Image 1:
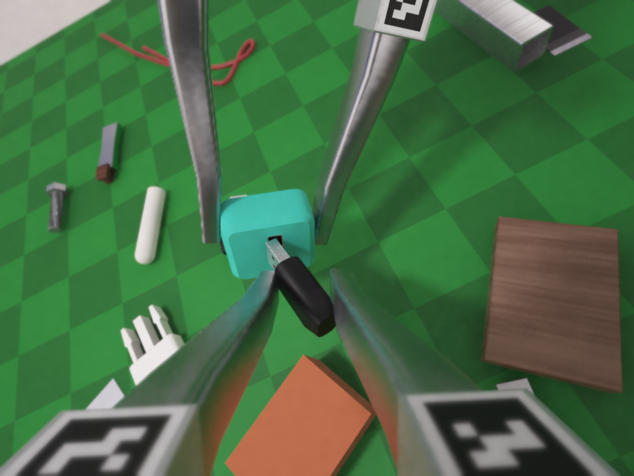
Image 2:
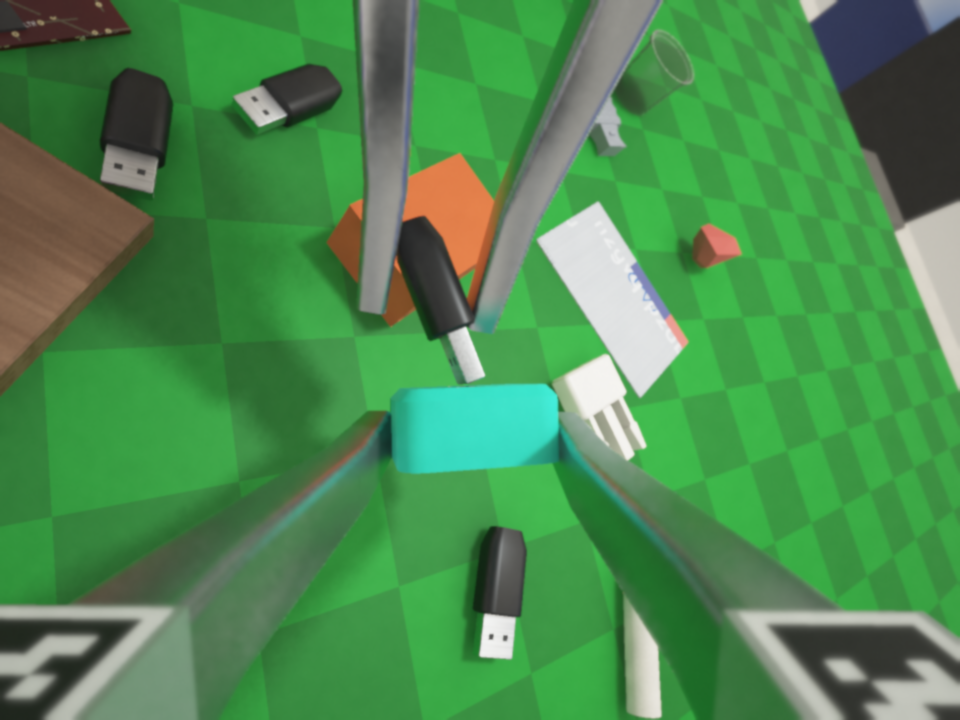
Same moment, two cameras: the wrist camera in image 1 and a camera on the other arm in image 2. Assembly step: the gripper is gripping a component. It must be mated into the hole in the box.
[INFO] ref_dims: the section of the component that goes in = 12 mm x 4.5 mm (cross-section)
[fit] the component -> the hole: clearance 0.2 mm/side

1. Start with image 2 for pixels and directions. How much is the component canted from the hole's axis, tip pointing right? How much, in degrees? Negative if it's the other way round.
20
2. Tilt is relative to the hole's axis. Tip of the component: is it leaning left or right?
Right.
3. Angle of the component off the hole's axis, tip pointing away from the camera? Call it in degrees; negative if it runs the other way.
3
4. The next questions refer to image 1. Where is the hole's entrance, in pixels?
[276, 247]
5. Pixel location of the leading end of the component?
[271, 250]
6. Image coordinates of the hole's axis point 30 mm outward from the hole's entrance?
[289, 313]
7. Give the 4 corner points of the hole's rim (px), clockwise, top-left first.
[268, 237], [281, 235], [283, 256], [271, 258]
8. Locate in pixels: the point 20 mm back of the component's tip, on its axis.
[298, 286]
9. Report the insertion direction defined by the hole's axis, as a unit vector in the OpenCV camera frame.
[-0.23, -0.71, 0.66]
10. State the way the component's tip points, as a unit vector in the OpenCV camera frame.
[-0.54, -0.62, 0.56]
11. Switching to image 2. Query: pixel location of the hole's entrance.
[462, 386]
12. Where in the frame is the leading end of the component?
[470, 381]
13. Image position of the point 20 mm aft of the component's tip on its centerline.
[438, 300]
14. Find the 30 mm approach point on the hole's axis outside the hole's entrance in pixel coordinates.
[458, 257]
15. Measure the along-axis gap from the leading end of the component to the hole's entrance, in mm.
1.3
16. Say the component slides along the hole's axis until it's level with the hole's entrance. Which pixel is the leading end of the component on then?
[470, 386]
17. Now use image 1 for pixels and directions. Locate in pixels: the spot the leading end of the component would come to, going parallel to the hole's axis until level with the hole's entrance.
[271, 247]
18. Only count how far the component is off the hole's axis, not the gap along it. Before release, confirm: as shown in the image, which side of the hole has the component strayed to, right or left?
Left
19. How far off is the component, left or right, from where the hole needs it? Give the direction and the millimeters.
1.9 mm left
